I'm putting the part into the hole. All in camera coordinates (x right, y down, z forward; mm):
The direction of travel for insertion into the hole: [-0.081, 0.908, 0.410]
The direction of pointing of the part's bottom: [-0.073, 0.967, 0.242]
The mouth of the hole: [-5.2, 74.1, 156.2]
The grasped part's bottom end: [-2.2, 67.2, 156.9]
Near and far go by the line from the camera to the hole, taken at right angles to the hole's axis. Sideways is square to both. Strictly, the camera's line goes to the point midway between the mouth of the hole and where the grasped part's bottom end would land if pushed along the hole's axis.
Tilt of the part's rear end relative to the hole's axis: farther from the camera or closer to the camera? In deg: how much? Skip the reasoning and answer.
10° farther
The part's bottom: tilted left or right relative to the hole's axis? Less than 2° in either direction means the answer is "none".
none
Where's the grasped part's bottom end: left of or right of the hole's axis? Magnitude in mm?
2 mm right
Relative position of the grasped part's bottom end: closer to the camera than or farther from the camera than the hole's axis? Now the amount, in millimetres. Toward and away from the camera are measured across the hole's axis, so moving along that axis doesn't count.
4 mm farther
